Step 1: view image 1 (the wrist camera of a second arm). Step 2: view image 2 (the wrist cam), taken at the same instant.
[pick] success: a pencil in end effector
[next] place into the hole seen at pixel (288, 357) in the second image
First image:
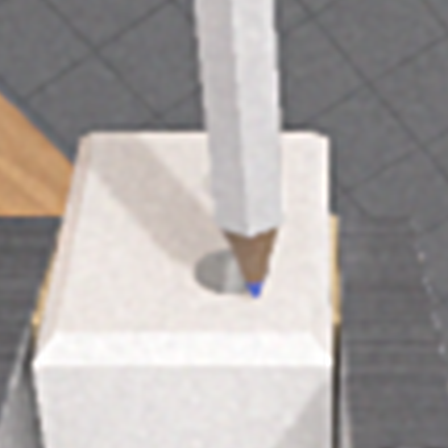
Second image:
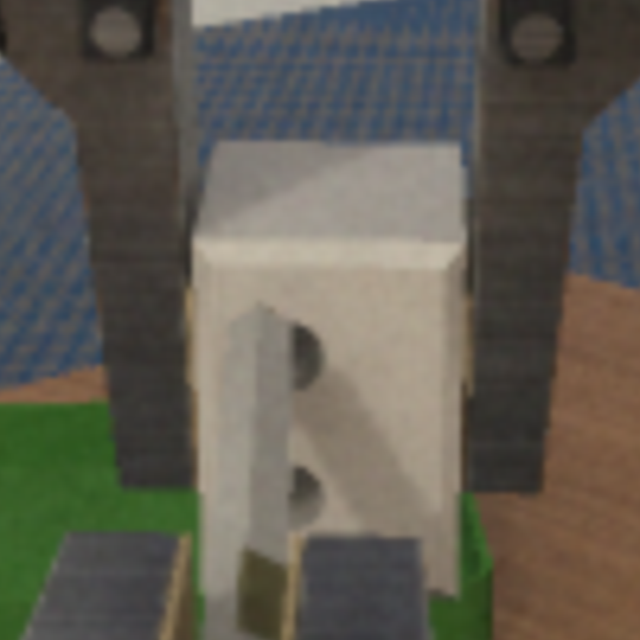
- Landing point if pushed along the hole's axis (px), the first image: [256, 308]
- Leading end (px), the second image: [261, 306]
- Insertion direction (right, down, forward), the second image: [0.01, -0.51, 0.86]
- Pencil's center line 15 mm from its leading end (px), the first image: [246, 163]
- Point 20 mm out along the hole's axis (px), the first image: [225, 94]
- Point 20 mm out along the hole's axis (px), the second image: [278, 432]
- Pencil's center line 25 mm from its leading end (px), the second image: [257, 399]
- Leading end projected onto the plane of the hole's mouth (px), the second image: [262, 301]
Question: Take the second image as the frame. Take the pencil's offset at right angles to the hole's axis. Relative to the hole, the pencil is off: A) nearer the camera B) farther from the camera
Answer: A
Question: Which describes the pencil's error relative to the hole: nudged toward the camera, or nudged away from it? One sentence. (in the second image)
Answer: It's nudged toward the camera.
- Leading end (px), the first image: [255, 297]
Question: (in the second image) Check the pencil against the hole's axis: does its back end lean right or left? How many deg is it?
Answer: 2° right
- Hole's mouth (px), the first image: [231, 271]
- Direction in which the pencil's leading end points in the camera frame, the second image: [-0.03, -0.51, 0.86]
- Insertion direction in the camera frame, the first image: [0.00, 0.78, 0.62]
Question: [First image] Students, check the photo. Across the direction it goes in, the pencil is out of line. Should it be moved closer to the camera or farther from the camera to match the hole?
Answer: Farther
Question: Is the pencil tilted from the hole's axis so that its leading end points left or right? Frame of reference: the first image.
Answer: Right
